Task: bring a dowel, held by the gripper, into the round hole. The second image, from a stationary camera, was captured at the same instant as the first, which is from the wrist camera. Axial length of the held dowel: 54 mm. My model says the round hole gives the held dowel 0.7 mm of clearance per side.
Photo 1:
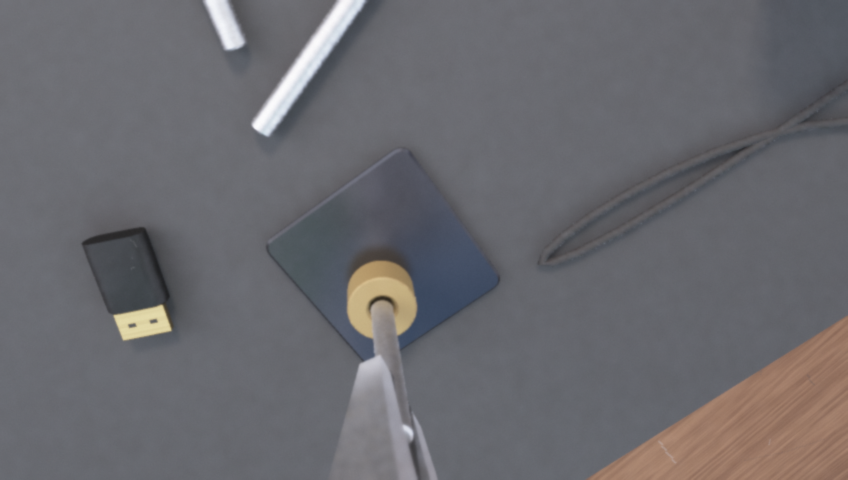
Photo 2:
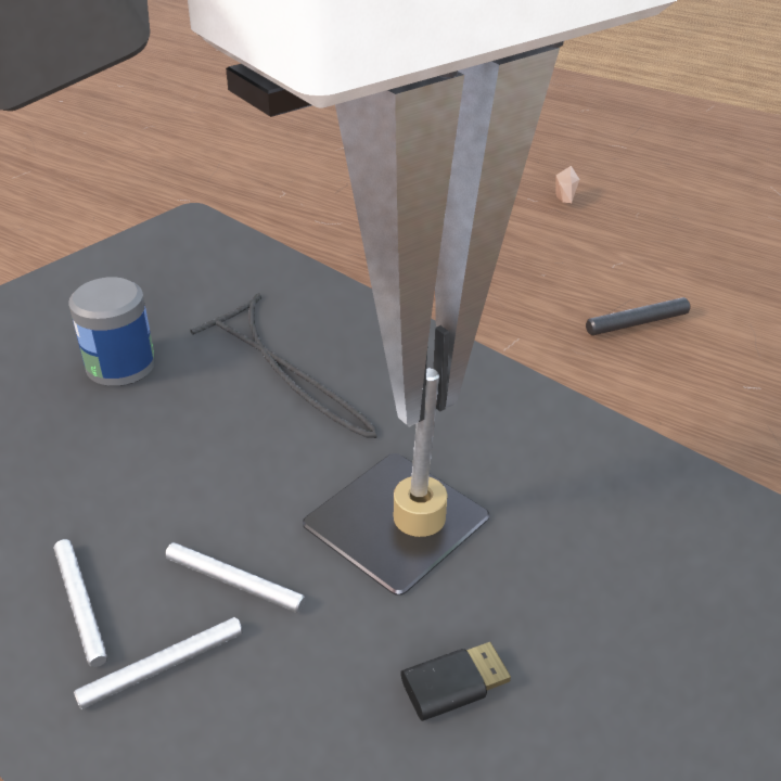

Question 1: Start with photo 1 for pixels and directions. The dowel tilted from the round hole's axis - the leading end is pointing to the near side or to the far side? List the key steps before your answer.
Leading end at [381, 309]
20 mm back along its center line: [386, 348]
If it were straight, that would be at [385, 345]
The difference has a component of 3.0 px to the far side
At about 3.47 px/mm, that's 3.0 / 3.47 = 0.9 mm
Its rear end leans asin(0.9 / 20) = 3° that way, so its leading end points to the near side
Answer: Near side
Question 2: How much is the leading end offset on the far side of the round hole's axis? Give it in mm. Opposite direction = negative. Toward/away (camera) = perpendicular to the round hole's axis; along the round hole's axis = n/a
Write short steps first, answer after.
Photo 1: leading end at [381, 309], round hole at [382, 309]
Photo 2: leading end at [418, 492], round hole at [420, 493]
Let g be the gap along the axis, d the offset away from photo 1's camera, and s the offset to the right in photo 1
s ≈ -0.2 mm
In photo 1 it looks -0.1 mm out along the axis: 0.45 g + 0.89 d = -0.1
In photo 2 it looks 0.6 mm out along the axis: 0.7 g + 0.24 d + 0.68 s = 0.6
Solving: g = 1.3 mm, d = -0.8 mm
Answer: -0.8
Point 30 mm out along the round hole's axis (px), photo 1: [387, 366]
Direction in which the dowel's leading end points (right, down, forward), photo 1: [-0.12, -0.40, 0.91]
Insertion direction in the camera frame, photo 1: [-0.10, -0.36, 0.93]
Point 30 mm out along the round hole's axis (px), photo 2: [423, 432]
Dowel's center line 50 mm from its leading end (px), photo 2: [429, 383]
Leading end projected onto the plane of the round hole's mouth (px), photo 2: [418, 494]
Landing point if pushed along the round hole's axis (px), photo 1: [381, 307]
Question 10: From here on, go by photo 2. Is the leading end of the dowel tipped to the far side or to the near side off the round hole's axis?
Near side
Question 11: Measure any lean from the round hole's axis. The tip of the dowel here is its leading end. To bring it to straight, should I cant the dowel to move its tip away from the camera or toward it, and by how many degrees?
Tip away from the camera, 2°
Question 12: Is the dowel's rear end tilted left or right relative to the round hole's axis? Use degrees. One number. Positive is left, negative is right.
-2
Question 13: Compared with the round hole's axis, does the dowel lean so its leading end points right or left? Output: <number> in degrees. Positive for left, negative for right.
2
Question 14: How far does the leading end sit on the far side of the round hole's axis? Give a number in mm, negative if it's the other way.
-0.4
